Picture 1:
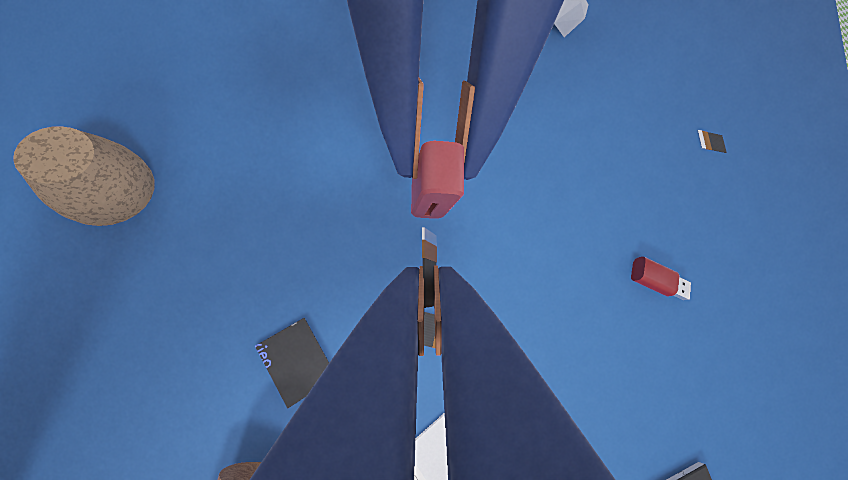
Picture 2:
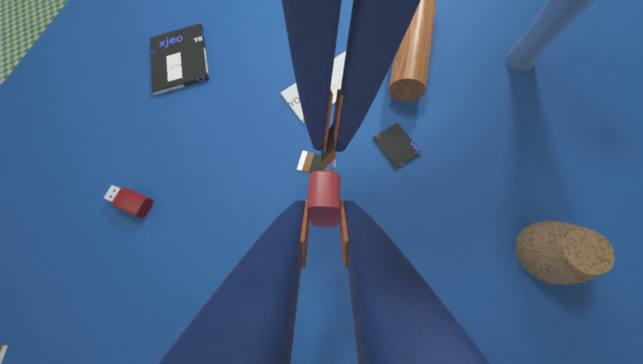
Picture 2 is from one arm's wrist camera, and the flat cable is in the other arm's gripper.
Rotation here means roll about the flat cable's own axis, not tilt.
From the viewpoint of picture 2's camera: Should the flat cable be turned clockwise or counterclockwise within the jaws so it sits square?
Counterclockwise
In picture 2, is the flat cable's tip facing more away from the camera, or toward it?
Toward
